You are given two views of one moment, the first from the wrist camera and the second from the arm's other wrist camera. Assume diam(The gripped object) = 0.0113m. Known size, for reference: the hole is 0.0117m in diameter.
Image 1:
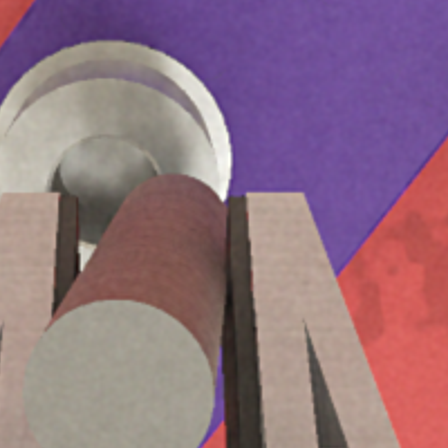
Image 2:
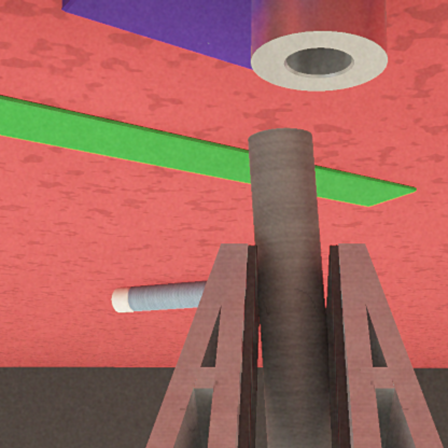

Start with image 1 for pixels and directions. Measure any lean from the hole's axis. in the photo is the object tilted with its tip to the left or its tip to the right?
right

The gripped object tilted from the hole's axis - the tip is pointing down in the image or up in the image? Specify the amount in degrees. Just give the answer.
Down, 3.4°

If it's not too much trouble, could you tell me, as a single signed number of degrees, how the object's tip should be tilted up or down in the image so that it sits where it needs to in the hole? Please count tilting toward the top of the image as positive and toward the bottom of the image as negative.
+3.4°

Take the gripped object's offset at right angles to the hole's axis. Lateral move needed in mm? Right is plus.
-7.0 mm

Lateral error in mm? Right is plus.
7.0 mm

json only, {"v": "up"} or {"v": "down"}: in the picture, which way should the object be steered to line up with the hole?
{"v": "up"}

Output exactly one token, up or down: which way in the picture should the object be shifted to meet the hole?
up

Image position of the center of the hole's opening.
[105, 193]

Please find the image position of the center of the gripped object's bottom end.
[173, 231]

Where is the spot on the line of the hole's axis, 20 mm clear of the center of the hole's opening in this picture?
[100, 233]

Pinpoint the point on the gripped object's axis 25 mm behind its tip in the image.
[158, 276]

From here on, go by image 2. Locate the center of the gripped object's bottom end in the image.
[280, 137]

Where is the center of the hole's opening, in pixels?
[319, 63]

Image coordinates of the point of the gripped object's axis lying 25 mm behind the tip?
[290, 279]

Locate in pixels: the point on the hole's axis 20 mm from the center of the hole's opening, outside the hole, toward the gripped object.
[319, 170]

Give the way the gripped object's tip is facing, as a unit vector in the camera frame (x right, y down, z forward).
[-0.07, -0.99, 0.14]

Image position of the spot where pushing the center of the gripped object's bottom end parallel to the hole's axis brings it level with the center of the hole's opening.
[280, 61]

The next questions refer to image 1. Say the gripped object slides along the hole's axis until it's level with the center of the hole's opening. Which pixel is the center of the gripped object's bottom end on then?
[171, 202]

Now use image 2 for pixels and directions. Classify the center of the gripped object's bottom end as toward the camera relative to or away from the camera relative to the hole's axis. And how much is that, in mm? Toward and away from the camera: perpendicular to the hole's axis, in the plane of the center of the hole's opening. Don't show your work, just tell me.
Toward, 1.1 mm

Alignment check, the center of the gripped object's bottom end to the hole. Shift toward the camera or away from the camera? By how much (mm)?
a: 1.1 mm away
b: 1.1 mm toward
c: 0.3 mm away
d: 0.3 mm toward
a
